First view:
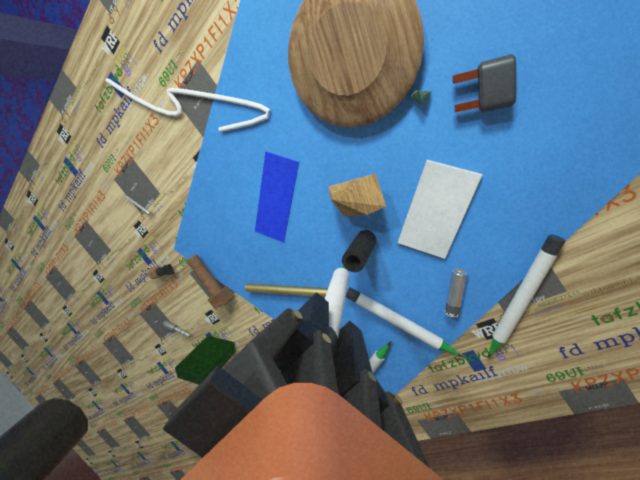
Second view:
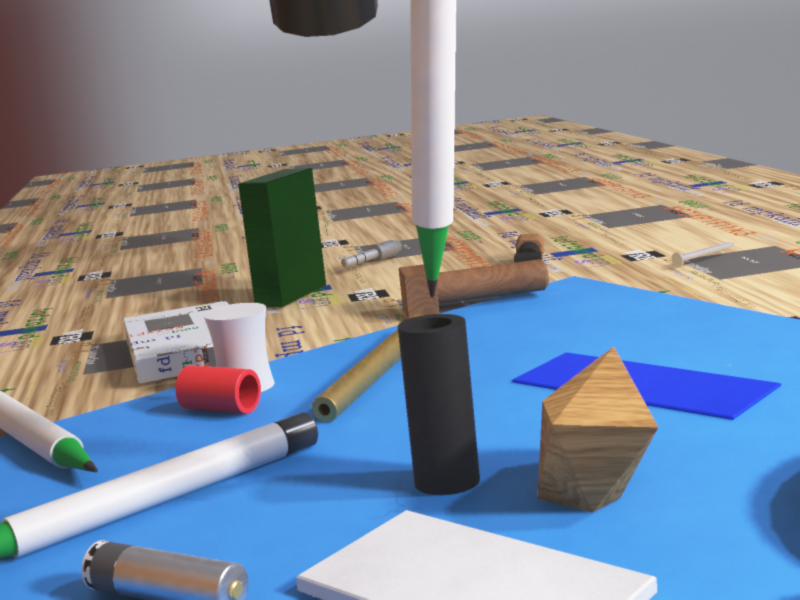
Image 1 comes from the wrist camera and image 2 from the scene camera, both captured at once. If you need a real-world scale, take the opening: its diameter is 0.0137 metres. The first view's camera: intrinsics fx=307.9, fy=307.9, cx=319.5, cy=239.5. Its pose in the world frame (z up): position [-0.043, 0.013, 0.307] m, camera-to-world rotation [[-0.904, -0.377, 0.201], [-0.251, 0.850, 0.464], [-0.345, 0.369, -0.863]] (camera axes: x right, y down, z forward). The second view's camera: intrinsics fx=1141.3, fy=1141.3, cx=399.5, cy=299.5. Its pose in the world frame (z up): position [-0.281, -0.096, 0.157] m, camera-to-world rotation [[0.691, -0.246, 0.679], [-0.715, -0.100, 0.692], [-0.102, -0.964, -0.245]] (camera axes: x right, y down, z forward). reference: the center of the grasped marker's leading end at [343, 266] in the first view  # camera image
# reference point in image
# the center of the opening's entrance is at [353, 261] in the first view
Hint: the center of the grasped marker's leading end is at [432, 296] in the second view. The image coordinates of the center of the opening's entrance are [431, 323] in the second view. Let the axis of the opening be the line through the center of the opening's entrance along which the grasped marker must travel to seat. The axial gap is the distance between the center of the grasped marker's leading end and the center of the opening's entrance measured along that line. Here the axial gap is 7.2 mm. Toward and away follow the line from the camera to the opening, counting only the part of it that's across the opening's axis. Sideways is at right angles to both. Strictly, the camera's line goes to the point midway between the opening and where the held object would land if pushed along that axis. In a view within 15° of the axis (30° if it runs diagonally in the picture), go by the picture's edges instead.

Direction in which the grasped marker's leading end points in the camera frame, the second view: [0.01, 0.87, 0.50]
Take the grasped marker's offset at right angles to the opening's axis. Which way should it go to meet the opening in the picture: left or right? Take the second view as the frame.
Left
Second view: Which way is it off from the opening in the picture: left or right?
Right
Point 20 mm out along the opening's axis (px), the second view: [425, 264]
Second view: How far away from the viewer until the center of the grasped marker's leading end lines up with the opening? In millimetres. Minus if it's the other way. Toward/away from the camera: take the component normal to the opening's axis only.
-7.4
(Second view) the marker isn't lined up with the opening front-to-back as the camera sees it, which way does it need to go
forward, toward the camera
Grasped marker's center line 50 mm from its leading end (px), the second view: [432, 157]
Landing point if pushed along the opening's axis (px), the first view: [345, 262]
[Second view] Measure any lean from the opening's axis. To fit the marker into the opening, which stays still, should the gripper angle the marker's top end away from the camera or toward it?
Angle the top end 16 degrees away from the camera.
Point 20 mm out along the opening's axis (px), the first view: [347, 271]
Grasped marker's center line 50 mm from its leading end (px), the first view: [339, 284]
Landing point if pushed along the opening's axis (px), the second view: [434, 317]
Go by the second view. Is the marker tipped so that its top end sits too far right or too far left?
right
